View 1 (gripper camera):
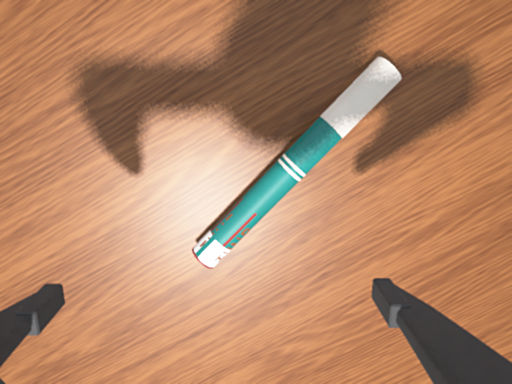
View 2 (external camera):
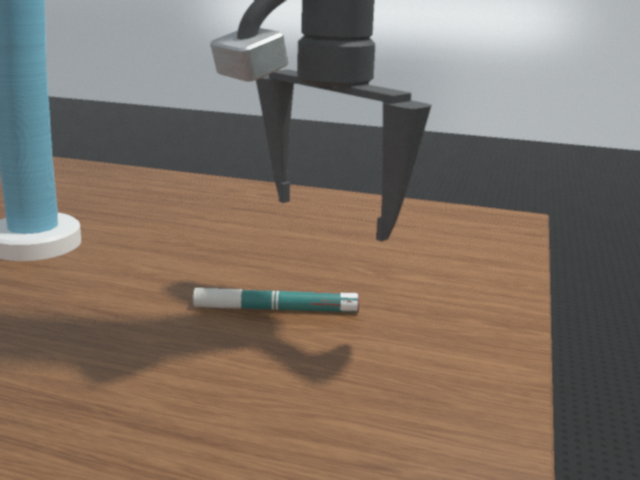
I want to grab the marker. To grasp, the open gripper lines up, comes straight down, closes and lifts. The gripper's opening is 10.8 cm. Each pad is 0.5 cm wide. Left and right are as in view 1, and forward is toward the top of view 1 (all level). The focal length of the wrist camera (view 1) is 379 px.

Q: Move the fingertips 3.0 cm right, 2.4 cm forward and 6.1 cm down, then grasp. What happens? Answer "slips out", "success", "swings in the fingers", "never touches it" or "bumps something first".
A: never touches it
